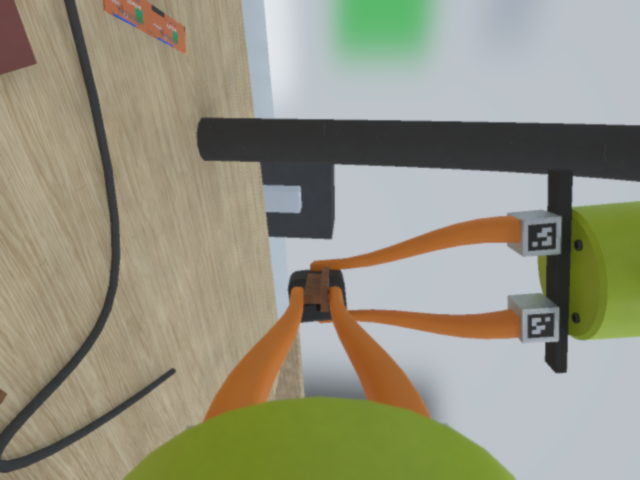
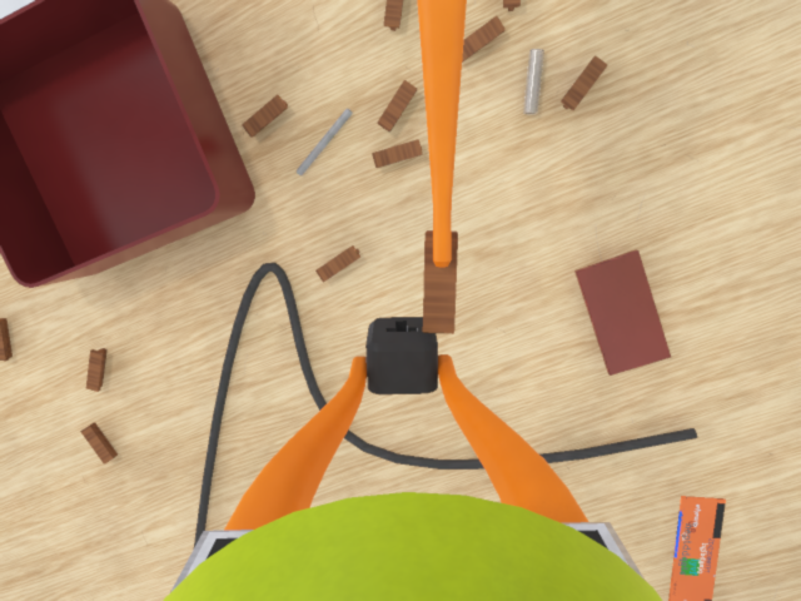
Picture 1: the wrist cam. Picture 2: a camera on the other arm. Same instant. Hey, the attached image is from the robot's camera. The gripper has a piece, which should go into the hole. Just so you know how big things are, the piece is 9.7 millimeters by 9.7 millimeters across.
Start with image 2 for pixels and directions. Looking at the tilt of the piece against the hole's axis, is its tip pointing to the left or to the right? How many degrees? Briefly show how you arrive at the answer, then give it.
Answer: Tip at (438, 328)
10 mm back along its center line: (439, 298)
If it were straight, that would be at (438, 298)
The difference has a component of 0.9 px to the right
At about 3.25 px/mm, that's 0.9 / 3.25 = 0.3 mm
Its tail end leans asin(0.3 / 10) = 2° that way, so its tip points to the left
Answer: 2° left
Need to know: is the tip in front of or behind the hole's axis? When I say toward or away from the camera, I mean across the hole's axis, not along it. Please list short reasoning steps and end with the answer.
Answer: Image 2: tip at (438, 328), hole at (401, 326)
Image 1: tip at (318, 277), hole at (312, 301)
Let g be the gap along the axis, d the offset away from image 2's camera, and s the offset to the right in image 2
s ≈ 11.9 mm
In image 2 it looks -1.1 mm out along the axis: 0.94 g + 0.35 d - 0.01 s = -1.1
In image 1 it looks 2.8 mm across the axis (right is positive): -1.0 d - 0.09 s = 2.8
Solving: g = 0.4 mm, d = -3.9 mm
Answer: In front
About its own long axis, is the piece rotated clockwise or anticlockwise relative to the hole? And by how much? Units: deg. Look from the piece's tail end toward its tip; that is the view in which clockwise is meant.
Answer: 6° clockwise
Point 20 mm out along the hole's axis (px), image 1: (311, 318)
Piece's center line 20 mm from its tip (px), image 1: (316, 290)
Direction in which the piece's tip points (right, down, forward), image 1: [0.03, -0.20, 0.98]
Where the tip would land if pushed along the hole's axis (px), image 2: (438, 330)
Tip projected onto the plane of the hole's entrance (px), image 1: (318, 276)
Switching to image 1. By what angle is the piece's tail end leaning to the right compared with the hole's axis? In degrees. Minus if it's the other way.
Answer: -3
